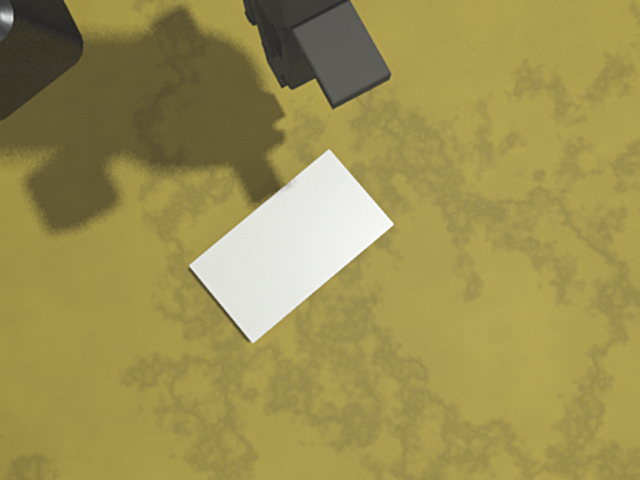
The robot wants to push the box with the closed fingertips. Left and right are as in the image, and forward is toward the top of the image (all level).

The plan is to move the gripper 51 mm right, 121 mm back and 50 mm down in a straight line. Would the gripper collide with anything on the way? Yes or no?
No
